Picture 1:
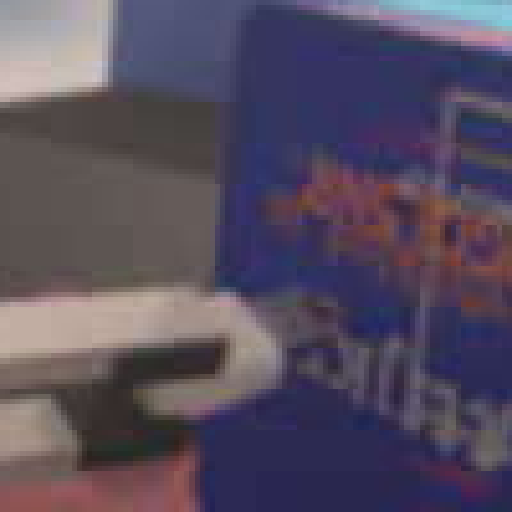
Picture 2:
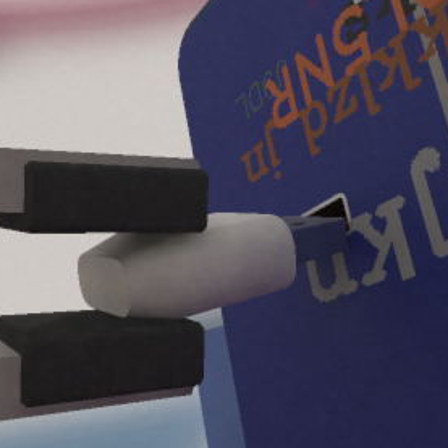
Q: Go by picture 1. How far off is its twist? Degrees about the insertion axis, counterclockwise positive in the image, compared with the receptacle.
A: -22

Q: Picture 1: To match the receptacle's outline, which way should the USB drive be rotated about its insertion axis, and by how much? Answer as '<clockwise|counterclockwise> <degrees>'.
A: counterclockwise 22

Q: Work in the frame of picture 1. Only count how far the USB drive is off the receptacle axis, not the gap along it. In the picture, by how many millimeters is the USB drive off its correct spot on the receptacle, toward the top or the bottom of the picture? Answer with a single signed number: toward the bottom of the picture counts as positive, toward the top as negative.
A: +1 mm

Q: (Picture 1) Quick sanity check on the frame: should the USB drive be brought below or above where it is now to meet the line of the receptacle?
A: Above

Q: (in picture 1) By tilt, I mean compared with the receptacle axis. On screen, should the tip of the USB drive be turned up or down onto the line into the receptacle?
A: down

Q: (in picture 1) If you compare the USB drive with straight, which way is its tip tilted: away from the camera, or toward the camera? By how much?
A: Toward the camera, 4 degrees
